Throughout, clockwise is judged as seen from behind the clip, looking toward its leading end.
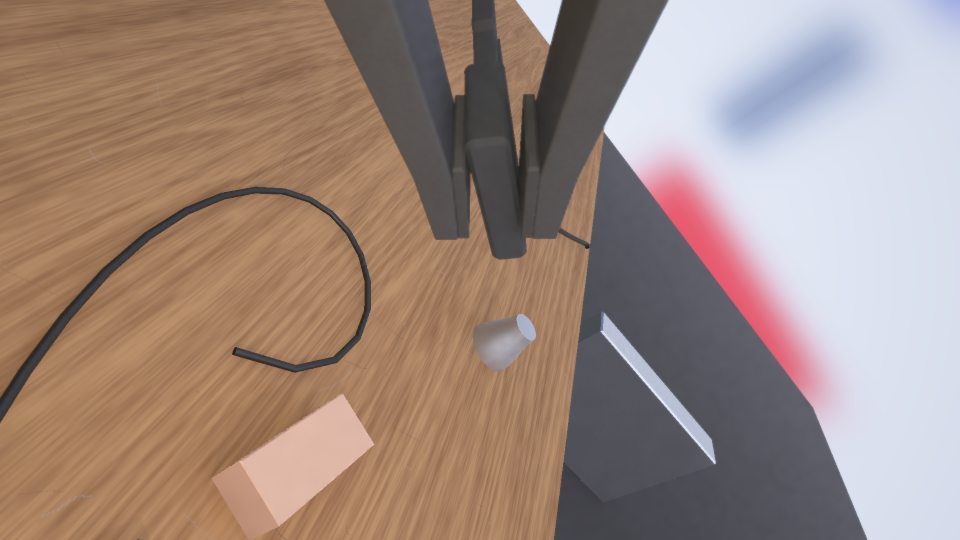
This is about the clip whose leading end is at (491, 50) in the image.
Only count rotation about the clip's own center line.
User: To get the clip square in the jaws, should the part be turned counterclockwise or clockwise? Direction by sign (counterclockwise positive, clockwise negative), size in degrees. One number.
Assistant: -8

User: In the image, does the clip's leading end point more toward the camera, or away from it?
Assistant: Away

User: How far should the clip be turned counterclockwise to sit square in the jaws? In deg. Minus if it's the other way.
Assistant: -8
